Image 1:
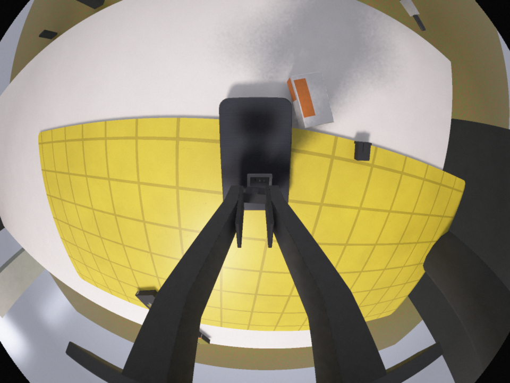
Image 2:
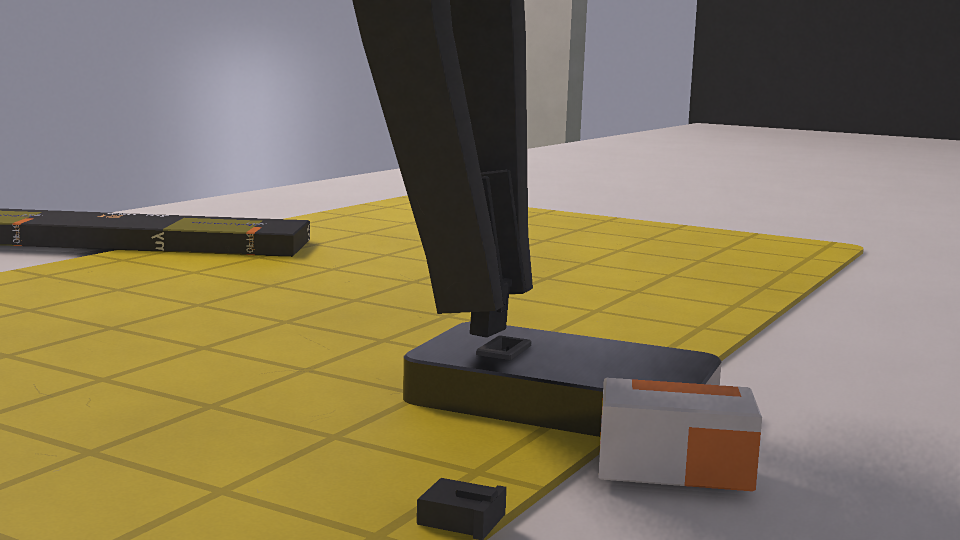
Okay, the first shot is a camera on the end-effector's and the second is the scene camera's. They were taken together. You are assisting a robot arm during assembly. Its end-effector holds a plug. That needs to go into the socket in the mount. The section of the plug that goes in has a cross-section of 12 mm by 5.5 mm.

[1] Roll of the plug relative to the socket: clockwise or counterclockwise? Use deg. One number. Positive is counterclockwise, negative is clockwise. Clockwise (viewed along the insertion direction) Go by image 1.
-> -4
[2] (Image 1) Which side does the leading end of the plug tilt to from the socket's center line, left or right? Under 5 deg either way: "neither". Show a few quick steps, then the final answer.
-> Leading end at (255, 191)
10 mm back along its center line: (254, 196)
If it were straight, that would be at (255, 196)
The difference has a component of 0.4 px left
At about 1.61 px/mm, that's 0.4 / 1.61 = 0.2 mm
Its rear end leans asin(0.2 / 10) = 1° that way, so its leading end points right
So: neither
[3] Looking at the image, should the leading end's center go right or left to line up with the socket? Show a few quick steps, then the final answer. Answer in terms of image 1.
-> Leading end at (255, 191), socket at (259, 181)
Gap along the axis ≈ 1.9 mm
Pushed straight in, it lands at (255, 190)
Its miss has a component of 4.2 px left
Scale that way ≈ 1.48 px/mm
Offset = 4.2 / 1.48 = 2.8 mm
So: Right
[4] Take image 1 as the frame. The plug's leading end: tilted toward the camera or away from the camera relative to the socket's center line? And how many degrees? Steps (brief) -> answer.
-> If it were straight, the plug would be seen about 21° from end-on
It's seen about 19° from end-on
Its rear end leans 21 - 19 = 2° toward the camera, so its leading end points away from the camera
So: Away, 2 deg
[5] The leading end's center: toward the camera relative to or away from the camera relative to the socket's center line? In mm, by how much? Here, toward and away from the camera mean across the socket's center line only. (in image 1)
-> Away, 6.0 mm
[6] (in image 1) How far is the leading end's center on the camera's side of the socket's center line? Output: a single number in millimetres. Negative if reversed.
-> -6.0
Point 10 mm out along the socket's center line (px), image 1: (259, 186)
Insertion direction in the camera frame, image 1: [0.03, -0.35, 0.94]
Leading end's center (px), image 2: (487, 332)
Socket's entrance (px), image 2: (504, 344)
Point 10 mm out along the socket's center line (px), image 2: (505, 308)
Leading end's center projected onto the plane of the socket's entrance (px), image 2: (487, 338)
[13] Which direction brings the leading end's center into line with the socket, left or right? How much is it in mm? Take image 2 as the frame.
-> Right, 4.6 mm
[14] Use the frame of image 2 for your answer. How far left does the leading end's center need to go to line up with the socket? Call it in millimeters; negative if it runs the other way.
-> -4.6
